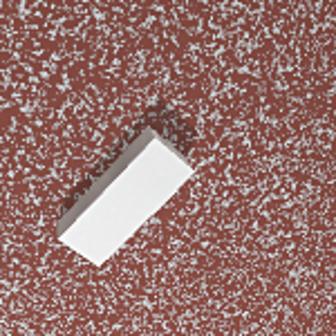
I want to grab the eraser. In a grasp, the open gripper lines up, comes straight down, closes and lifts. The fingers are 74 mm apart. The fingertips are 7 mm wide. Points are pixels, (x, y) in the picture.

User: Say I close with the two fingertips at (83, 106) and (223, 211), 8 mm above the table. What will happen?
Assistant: It's held firmly, and lifts cleanly.
